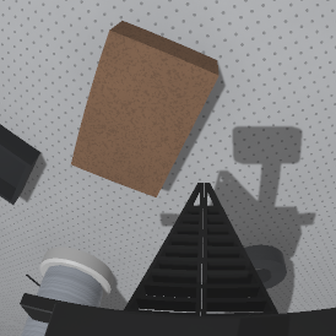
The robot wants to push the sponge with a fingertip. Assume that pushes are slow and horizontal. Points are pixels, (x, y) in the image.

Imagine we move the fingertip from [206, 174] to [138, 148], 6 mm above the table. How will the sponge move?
It slides, and turns clockwise by about 25° (seen from above).

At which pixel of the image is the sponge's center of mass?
[138, 114]

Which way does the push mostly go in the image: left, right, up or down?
left
